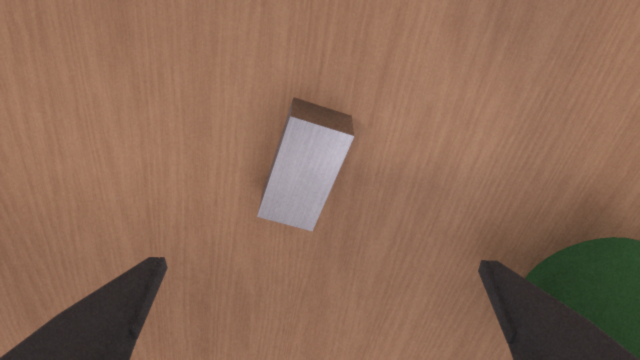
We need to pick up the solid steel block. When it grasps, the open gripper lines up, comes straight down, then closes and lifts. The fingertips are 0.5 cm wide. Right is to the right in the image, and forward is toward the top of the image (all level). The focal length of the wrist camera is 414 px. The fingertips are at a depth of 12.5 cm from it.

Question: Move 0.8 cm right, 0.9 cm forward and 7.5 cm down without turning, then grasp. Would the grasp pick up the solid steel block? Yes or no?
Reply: No

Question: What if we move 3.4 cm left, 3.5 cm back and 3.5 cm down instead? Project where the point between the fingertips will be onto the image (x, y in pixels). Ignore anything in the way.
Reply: [241, 259]

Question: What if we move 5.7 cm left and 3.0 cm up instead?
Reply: [86, 352]
